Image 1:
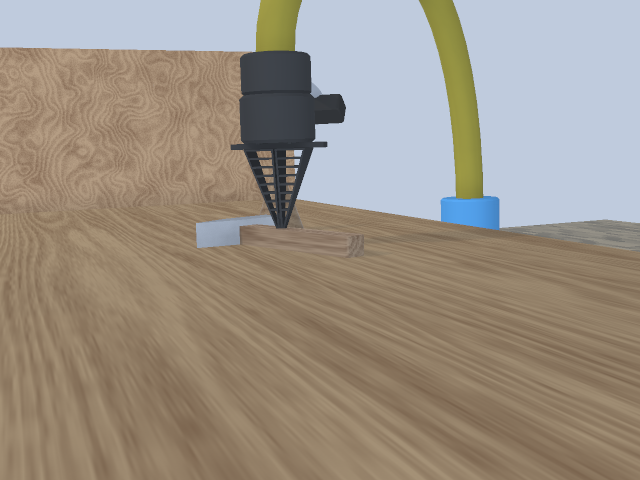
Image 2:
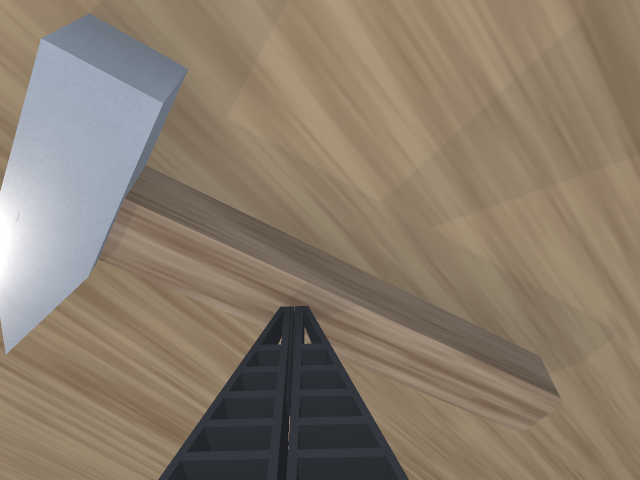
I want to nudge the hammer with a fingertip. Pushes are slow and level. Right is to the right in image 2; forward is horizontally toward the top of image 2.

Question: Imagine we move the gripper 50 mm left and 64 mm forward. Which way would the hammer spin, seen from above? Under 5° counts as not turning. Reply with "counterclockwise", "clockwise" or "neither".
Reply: counterclockwise

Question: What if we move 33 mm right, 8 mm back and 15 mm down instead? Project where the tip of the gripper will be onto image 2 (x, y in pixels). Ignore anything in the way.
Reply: (386, 301)

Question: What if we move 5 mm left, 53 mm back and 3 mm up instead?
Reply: (285, 419)

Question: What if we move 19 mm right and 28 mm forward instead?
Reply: (355, 245)
